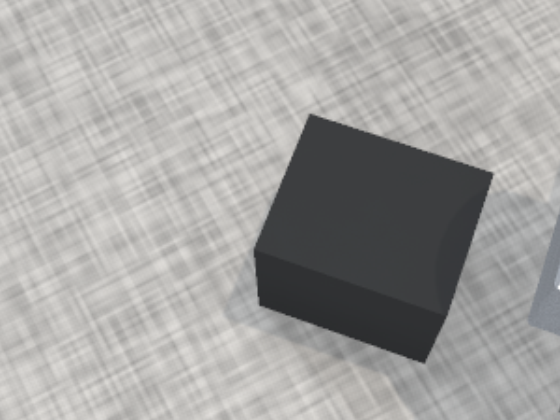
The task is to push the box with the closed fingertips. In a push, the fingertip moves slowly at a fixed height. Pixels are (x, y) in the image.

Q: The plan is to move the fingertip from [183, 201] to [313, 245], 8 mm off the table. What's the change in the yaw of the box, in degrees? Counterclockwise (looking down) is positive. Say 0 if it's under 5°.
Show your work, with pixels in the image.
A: In the image, it goes mostly right.
The center of mass is at [369, 243]. Projected to the push's height, it's at [365, 264].
The push's line passes through the center of mass.
Pushing right, through the center of mass, slides it with almost no turn.
Answer: 0
